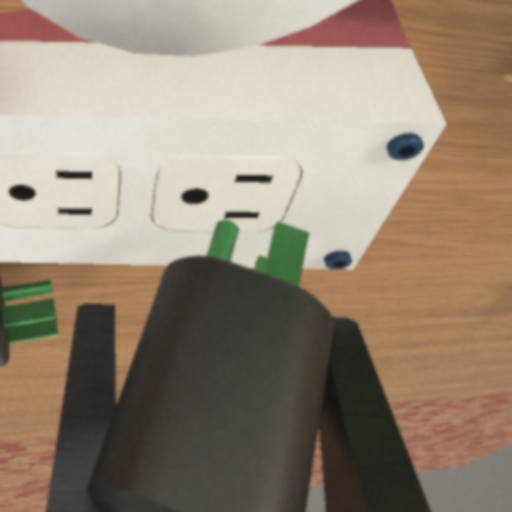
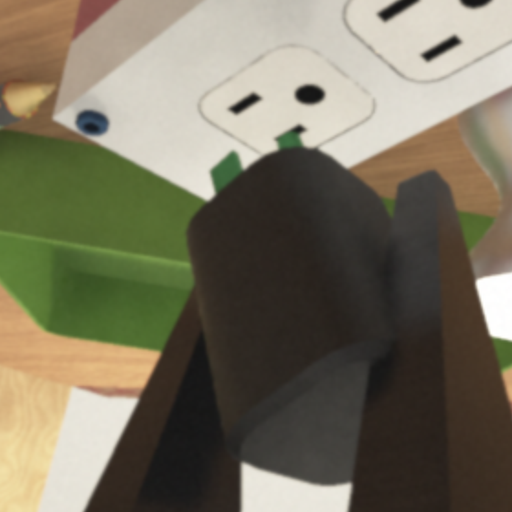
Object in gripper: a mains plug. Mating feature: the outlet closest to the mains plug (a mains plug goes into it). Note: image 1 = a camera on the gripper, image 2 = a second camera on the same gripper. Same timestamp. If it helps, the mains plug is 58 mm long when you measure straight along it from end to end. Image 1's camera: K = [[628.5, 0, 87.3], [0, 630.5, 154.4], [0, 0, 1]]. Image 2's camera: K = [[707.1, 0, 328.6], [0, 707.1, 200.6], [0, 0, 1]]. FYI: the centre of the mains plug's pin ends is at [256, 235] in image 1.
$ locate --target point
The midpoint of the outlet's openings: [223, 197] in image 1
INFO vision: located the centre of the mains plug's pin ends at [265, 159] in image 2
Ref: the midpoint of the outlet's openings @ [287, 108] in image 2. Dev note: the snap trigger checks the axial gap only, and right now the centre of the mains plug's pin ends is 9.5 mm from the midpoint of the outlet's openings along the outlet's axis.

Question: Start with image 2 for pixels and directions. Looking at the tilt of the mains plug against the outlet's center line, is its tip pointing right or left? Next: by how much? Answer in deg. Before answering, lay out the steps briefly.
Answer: Tip at [265, 159]
50 mm back along its center line: [342, 380]
If it were straight, that would be at [256, 425]
The difference has a component of 82.1 px right
At about 6.82 px/mm, that's 82.1 / 6.82 = 12.0 mm
Its rear end leans asin(12.0 / 50) = 14° that way, so its tip points left
So: 14° left
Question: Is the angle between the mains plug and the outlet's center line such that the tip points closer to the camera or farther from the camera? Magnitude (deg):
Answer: 15° farther
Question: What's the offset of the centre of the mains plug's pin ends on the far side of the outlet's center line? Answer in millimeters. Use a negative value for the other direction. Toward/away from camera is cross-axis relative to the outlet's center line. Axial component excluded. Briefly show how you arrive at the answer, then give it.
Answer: Image 2: tip at [265, 159], outlet at [287, 108]
Image 1: tip at [256, 235], outlet at [223, 197]
Let g be the gap along the axis, d the offset away from image 2's camera, and s the offset to the right in image 2
s ≈ -3.8 mm
In image 2 it looks 9.8 mm out along the axis: 0.76 g + 0.65 d + 0.01 s = 9.8
In image 1 it looks 8.4 mm out along the axis: 0.81 g - 0.3 d - 0.5 s = 8.4
Solving: g = 9.5 mm, d = 4.0 mm
So: 4.0
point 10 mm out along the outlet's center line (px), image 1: [228, 237]
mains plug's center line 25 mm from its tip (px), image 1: [227, 348]
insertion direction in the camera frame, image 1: [0.02, -0.76, 0.64]
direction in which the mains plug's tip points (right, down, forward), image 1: [0.36, -0.71, 0.60]
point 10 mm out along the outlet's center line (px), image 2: [286, 149]
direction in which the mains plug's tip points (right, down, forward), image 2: [-0.28, -0.66, 0.69]
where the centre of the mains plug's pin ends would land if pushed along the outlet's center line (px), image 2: [267, 121]
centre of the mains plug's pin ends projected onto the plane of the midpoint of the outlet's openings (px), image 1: [250, 197]
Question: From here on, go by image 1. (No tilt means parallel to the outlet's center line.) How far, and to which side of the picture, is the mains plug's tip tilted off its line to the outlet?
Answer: 19° to the right
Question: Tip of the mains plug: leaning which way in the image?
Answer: Right
